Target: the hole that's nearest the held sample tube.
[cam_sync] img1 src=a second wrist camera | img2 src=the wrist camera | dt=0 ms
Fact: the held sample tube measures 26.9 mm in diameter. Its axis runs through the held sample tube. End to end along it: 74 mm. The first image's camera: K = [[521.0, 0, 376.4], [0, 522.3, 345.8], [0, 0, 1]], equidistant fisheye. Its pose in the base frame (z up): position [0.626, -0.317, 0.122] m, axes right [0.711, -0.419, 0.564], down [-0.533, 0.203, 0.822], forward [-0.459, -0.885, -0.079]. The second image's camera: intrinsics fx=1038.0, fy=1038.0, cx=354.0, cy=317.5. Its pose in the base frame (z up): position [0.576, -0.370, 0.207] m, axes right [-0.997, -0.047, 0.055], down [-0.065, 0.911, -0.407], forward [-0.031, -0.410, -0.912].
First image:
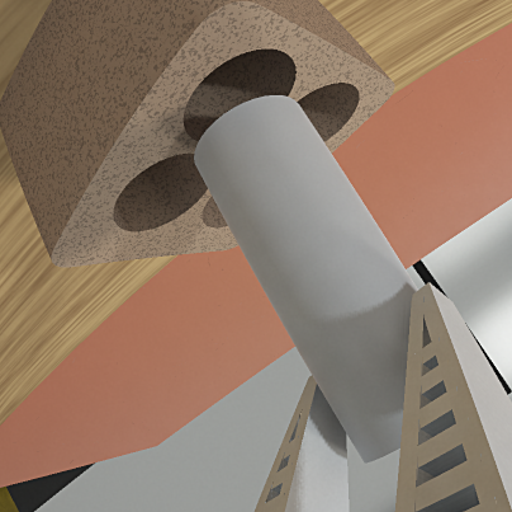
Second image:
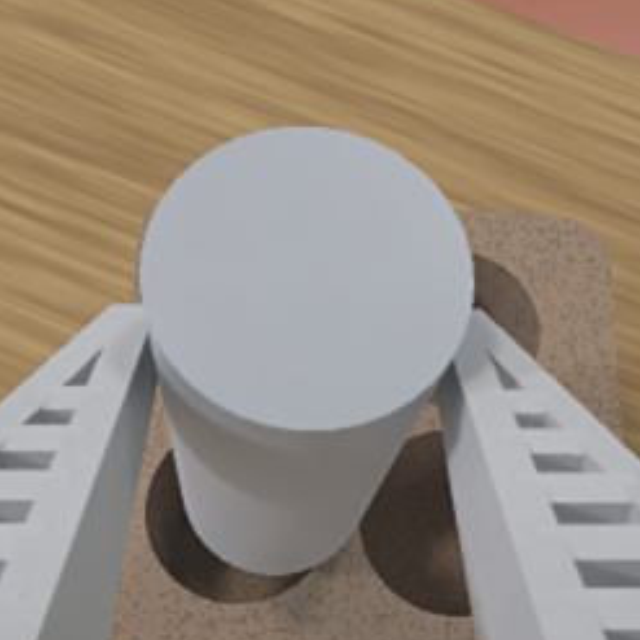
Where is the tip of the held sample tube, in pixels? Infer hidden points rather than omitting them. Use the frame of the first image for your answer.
[246, 134]

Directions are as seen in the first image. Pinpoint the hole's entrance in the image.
[241, 98]

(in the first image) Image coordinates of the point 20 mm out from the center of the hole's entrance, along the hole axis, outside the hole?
[286, 160]

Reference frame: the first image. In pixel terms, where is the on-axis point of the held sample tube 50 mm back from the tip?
[358, 321]

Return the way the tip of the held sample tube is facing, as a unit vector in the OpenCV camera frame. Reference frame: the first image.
[-0.51, -0.85, 0.08]

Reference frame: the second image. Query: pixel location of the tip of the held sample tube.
[275, 482]

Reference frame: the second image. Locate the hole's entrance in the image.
[240, 507]

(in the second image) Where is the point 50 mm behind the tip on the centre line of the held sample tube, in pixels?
[293, 369]

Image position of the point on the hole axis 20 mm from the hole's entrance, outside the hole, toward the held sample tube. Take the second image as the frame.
[233, 471]

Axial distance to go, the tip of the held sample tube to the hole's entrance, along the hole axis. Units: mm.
6.3 mm

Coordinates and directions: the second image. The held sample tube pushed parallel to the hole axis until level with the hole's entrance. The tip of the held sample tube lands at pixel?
[276, 493]

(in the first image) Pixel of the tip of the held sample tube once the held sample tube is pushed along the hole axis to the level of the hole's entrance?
[234, 116]

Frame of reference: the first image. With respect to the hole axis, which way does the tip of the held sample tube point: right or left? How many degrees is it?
right, 3°

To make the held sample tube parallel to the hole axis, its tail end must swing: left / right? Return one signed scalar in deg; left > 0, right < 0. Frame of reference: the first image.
-3

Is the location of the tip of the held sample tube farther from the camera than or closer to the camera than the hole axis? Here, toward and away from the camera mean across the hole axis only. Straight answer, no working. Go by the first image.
farther

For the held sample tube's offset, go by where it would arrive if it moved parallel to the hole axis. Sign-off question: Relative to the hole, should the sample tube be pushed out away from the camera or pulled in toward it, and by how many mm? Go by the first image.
In toward the camera, 4.4 mm

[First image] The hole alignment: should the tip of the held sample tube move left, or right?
right

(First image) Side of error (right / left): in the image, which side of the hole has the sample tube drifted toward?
Left

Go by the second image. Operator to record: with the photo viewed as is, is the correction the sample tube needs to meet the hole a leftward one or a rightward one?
Leftward

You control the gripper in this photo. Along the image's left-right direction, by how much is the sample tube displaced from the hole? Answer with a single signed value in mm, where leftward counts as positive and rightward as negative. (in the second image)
-5.3 mm
